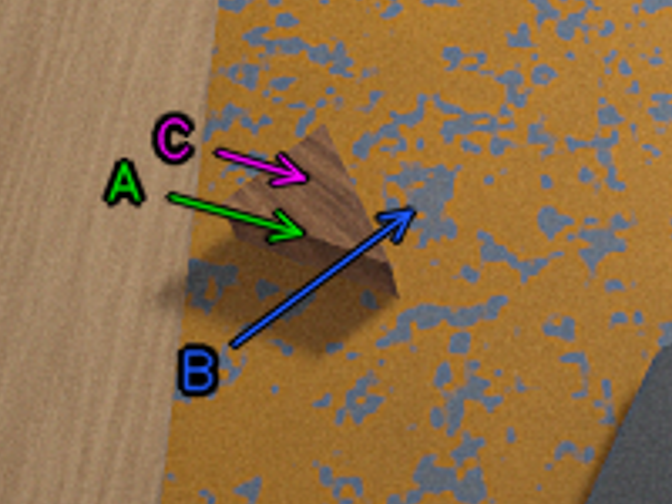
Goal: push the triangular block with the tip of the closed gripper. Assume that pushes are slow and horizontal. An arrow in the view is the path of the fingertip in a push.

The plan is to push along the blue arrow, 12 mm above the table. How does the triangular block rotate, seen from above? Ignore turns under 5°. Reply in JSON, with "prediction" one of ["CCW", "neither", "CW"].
{"prediction": "CCW"}
